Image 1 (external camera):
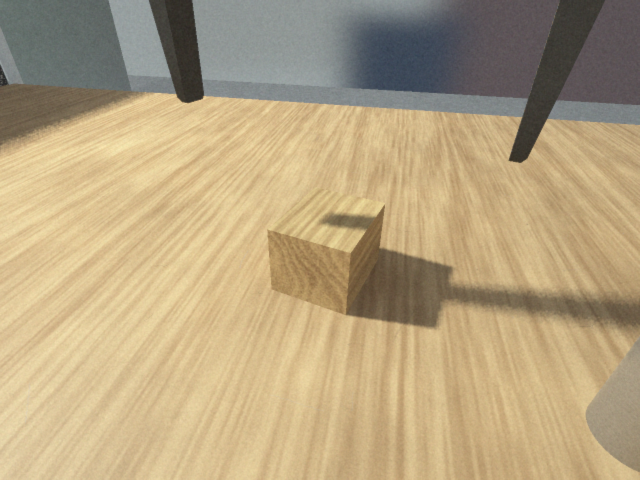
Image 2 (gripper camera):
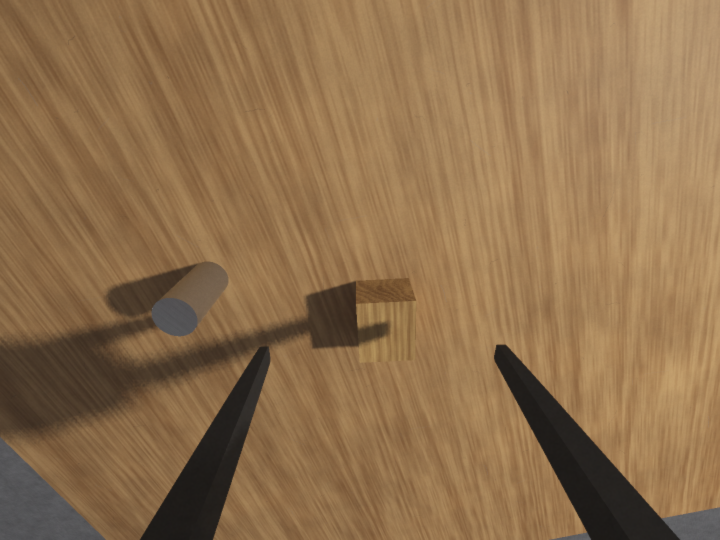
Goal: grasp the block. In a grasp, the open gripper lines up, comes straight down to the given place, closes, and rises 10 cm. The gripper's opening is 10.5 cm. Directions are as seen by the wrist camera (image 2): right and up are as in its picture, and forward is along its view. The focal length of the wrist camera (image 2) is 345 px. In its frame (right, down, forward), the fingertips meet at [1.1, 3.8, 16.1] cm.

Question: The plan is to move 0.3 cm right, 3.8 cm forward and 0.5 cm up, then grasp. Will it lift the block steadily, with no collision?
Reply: No.

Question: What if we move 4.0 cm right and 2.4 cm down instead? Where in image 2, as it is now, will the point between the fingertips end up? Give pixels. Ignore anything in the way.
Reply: [469, 403]

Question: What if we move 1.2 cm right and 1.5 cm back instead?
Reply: [413, 360]
